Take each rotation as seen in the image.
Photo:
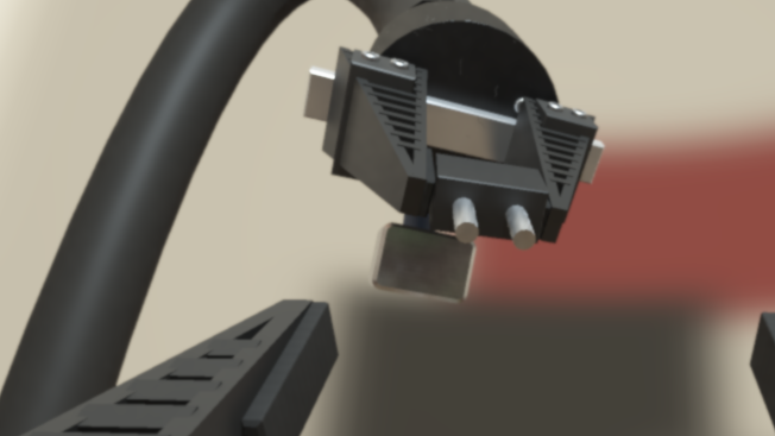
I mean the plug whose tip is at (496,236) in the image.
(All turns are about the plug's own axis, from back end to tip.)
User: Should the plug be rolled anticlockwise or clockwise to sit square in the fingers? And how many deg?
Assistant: Clockwise, 5°
